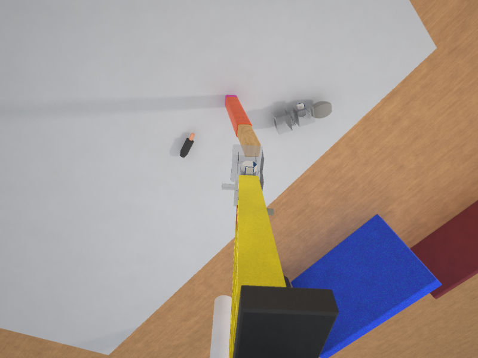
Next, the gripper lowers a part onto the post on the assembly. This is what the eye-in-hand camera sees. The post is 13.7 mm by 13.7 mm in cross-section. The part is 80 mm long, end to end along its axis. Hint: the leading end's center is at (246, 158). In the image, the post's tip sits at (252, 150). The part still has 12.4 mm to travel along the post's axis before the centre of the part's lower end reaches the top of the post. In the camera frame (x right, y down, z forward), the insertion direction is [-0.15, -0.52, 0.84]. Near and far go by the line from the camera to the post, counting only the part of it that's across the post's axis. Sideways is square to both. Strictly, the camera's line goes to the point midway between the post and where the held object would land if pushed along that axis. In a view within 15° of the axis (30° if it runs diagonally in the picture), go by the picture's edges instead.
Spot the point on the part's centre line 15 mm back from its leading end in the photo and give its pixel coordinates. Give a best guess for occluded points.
(246, 166)

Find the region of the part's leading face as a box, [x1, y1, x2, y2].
[231, 144, 262, 171]

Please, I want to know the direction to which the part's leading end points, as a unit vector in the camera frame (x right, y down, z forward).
[0.00, -0.54, 0.84]

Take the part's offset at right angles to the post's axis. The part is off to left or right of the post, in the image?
Left

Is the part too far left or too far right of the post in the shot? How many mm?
Left, 7.7 mm

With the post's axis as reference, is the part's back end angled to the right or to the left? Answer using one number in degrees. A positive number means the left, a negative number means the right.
9

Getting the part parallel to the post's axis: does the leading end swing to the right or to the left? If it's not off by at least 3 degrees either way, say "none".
left

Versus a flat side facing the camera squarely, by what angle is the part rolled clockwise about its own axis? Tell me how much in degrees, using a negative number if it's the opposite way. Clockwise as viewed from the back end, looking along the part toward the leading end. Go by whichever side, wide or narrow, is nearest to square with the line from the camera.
7

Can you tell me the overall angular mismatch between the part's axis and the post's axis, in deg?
9
